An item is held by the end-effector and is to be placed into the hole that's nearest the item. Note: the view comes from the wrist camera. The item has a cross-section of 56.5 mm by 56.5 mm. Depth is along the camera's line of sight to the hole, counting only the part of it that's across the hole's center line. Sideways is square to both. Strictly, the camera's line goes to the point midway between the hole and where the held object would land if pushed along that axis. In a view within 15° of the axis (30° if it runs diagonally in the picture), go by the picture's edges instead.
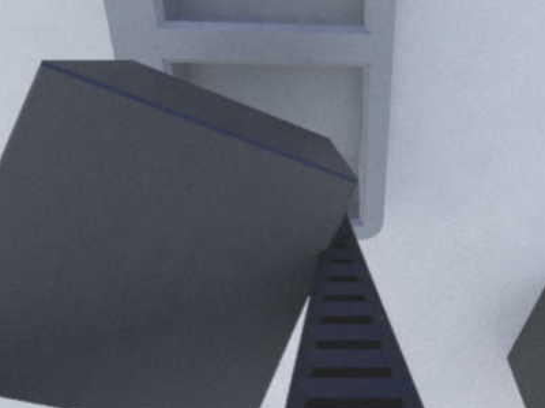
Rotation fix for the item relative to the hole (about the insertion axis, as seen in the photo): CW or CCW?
CCW
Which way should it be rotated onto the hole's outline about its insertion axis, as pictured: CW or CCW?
CCW
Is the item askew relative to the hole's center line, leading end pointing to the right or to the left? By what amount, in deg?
1 degree left
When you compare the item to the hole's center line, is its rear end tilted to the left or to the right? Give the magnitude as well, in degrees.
1 degree right
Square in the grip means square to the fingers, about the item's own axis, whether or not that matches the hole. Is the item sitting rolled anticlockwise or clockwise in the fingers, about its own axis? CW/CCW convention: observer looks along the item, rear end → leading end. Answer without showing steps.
Clockwise
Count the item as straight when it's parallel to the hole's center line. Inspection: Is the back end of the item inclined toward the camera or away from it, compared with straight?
The back end is inclined 18° toward the camera.
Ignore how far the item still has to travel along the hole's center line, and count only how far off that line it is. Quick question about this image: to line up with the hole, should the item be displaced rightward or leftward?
It should be displaced rightward.
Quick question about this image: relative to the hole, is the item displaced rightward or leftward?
It's displaced leftward.
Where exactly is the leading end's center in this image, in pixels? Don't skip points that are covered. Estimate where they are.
[198, 191]
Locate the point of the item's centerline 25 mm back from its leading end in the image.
[181, 221]
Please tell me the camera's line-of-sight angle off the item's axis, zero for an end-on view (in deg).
17
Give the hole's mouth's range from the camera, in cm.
17.0 cm
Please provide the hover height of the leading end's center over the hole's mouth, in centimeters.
3.3
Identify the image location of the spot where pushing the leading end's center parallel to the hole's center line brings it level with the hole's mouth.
[224, 141]
